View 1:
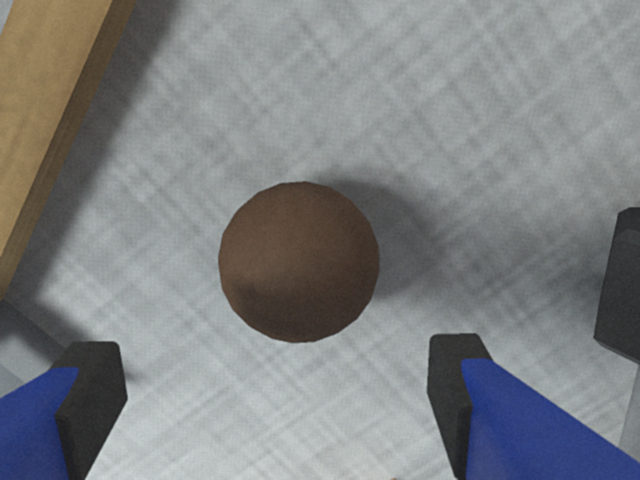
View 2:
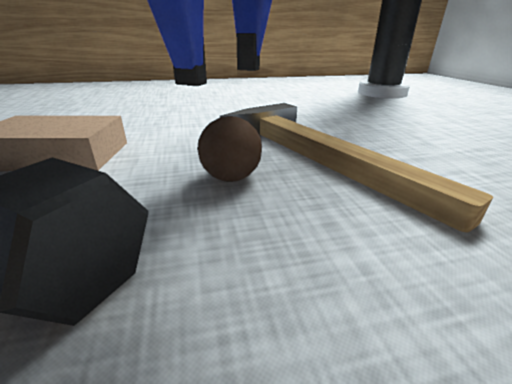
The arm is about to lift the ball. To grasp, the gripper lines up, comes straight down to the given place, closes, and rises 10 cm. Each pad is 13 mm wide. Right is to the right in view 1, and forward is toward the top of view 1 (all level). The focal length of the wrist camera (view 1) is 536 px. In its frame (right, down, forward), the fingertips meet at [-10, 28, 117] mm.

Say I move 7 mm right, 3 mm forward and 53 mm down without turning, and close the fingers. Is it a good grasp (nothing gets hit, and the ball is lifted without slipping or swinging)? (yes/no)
yes
